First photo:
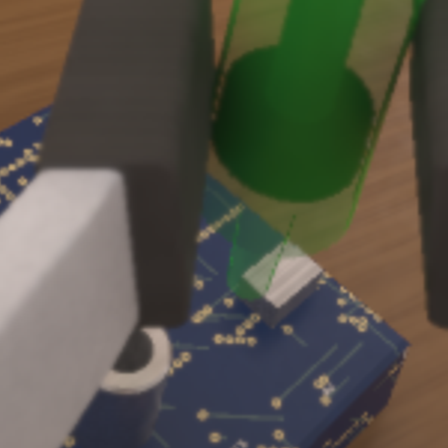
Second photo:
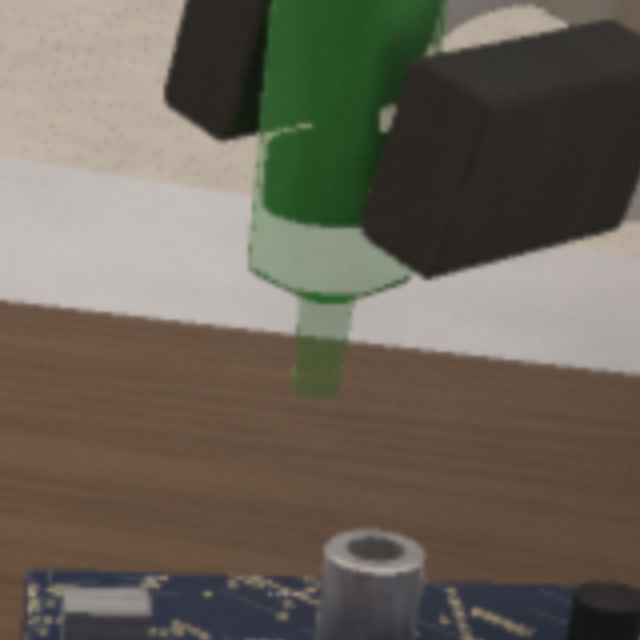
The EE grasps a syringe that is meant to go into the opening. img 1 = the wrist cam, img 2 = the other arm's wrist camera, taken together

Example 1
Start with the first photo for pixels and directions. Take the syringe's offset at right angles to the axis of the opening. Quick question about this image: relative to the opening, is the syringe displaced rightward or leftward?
It's displaced rightward.

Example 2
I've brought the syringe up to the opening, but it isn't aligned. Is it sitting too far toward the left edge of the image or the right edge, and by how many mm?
The right edge, 10.9 mm

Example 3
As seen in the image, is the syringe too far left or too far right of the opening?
Too far right
